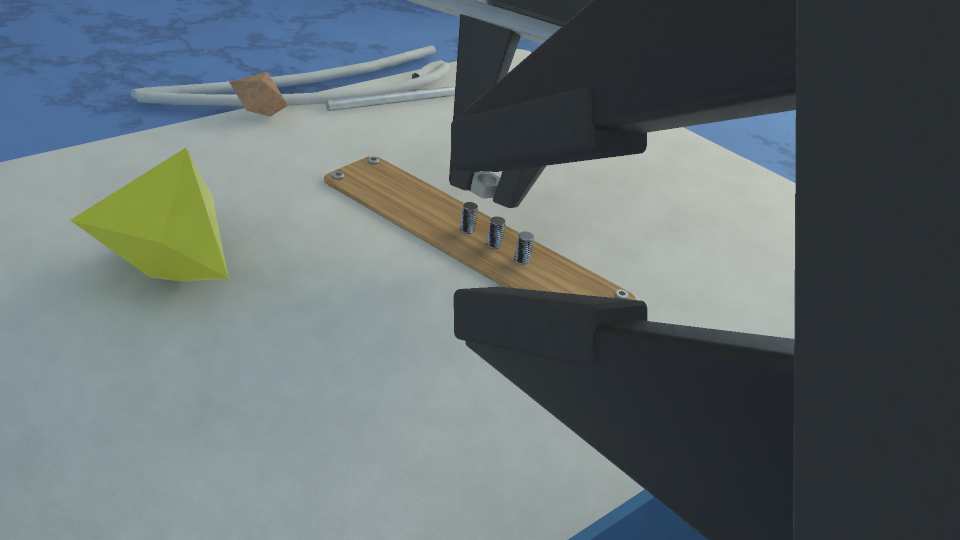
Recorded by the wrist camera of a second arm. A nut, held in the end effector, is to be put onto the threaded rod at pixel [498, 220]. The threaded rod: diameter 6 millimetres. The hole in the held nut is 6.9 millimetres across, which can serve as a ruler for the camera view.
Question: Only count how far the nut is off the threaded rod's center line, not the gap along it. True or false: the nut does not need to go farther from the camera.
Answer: False
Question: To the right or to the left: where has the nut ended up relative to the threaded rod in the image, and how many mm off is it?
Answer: To the left, 6.6 mm
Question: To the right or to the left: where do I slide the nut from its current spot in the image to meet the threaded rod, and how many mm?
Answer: To the right, 6.6 mm
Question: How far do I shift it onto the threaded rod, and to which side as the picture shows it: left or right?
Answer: 6.6 mm to the right
